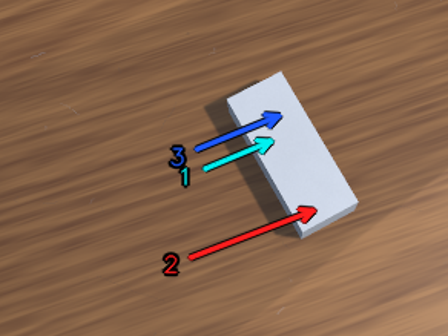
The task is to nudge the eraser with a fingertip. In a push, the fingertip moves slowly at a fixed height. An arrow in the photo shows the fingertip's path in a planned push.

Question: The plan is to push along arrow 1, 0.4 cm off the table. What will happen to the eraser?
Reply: It slides, and turns clockwise by about 25° (seen from above).
